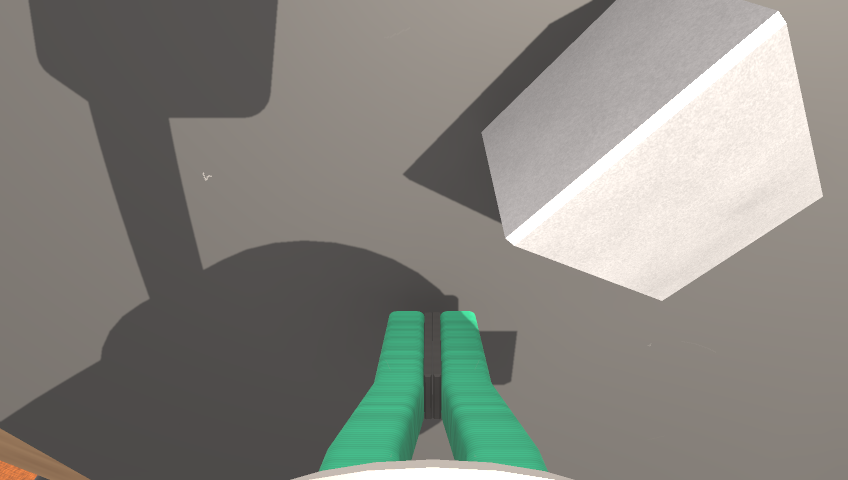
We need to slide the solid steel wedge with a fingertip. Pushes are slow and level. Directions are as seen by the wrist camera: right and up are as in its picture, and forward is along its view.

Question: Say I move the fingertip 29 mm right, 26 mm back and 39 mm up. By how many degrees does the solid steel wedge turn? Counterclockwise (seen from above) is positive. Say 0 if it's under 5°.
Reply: -9
